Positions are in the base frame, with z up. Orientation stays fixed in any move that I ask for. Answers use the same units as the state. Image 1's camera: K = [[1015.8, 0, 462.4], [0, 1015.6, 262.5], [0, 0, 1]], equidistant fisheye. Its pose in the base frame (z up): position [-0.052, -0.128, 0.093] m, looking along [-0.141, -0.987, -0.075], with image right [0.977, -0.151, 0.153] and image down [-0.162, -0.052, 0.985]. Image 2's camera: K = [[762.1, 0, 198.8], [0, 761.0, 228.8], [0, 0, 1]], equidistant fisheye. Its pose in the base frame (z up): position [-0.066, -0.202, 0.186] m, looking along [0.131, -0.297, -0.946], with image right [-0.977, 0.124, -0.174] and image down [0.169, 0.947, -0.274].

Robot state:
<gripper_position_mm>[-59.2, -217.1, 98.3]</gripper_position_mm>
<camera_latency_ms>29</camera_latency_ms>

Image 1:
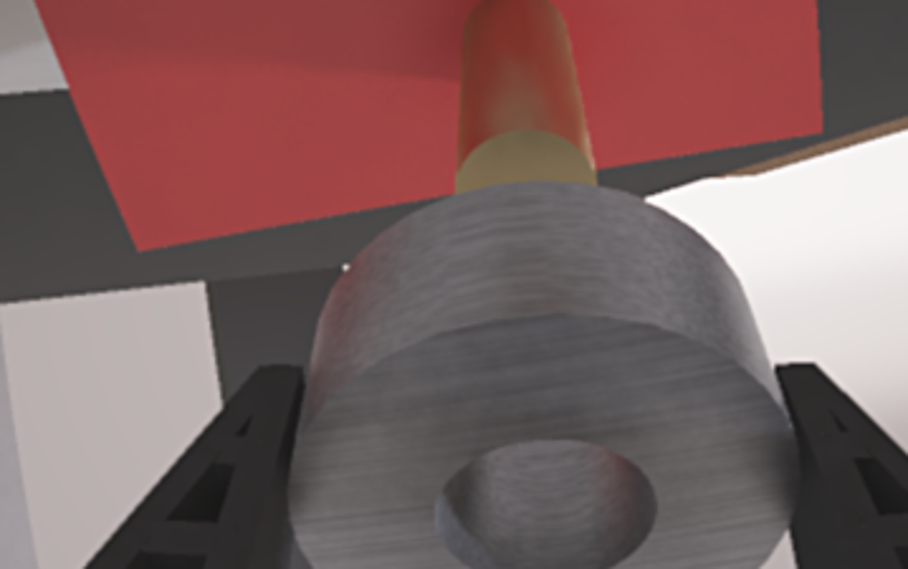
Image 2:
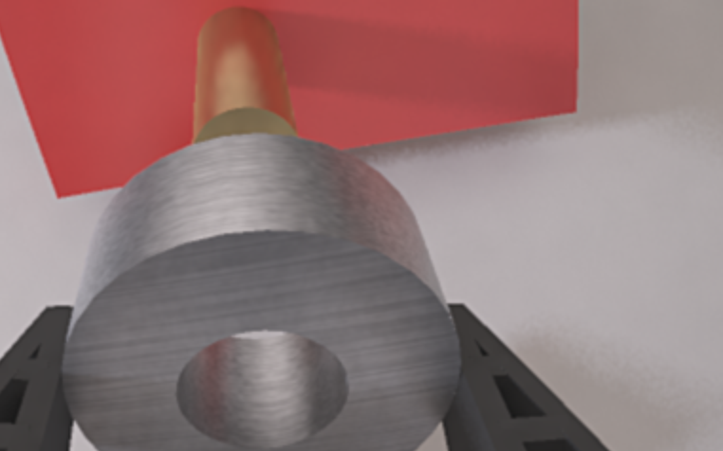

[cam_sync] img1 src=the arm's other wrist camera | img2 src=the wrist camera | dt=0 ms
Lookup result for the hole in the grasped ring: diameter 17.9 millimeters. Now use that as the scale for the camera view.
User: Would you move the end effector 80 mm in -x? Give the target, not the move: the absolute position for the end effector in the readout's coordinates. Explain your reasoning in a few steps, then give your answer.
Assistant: Now at [-59.2, -217.1, 98.3]
Move by [-80.0, 0.0, 0.0]
x: -59.2 - 80.0 = -139.2
y: -217.1 + 0.0 = -217.1
z: 98.3 + 0.0 = 98.3
Answer: [-139.2, -217.1, 98.3]
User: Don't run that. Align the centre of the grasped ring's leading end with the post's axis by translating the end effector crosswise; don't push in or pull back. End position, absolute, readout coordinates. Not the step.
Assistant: [-59.0, -217.0, 98.1]
